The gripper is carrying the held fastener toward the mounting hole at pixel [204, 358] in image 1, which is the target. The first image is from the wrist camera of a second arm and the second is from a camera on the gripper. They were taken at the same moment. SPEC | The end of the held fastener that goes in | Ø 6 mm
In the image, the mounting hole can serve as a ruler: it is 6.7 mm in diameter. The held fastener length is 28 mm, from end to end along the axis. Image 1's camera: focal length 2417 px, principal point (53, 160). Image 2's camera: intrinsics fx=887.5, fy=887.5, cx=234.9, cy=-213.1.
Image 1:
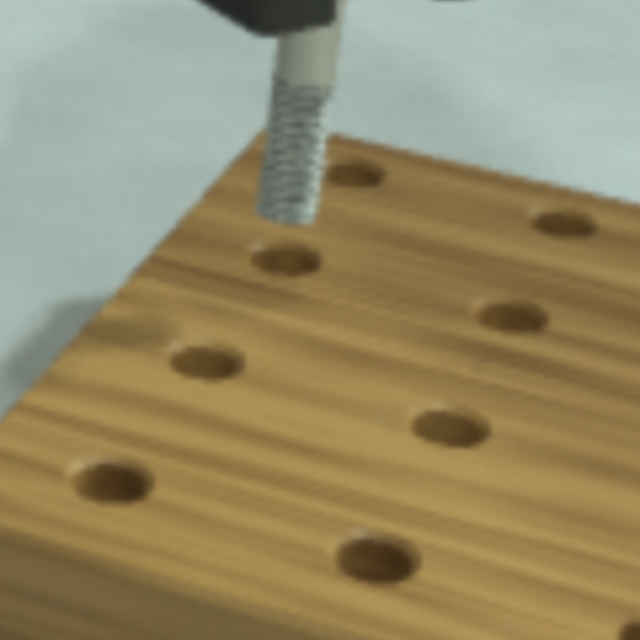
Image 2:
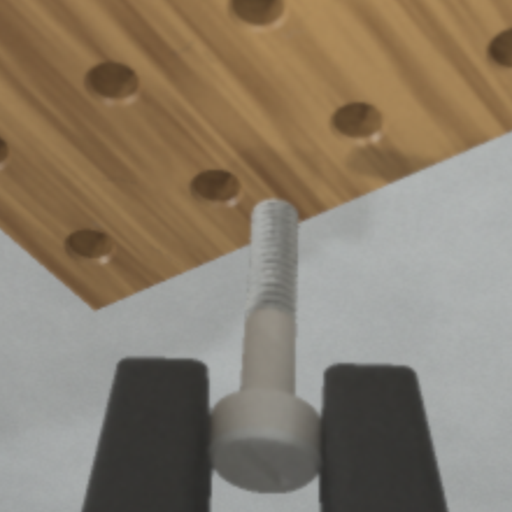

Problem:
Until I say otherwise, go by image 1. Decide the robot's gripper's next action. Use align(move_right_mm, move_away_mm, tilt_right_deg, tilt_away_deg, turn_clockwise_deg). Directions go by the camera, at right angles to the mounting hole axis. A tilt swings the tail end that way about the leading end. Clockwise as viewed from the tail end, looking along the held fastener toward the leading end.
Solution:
align(-6.2, -10.1, -1, -2, 0)
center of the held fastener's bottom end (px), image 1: (285, 213)
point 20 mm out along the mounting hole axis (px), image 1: (224, 168)
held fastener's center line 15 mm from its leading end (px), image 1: (305, 69)
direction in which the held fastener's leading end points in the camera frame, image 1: [-0.08, 0.91, 0.40]
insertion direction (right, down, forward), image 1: [-0.07, 0.90, 0.43]
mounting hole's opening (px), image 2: (358, 124)
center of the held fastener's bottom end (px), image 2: (275, 213)
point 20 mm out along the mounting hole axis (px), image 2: (371, 259)
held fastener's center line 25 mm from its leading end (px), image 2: (265, 430)
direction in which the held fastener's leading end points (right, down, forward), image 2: [0.08, -0.46, 0.89]
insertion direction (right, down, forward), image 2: [0.05, -0.44, 0.90]
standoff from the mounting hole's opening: 11.3 mm
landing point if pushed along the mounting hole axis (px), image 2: (276, 142)
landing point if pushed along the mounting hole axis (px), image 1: (273, 316)
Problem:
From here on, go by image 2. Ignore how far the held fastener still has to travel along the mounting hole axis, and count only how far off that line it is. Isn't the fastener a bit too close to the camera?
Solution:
No
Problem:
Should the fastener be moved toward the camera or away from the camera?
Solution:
toward the camera
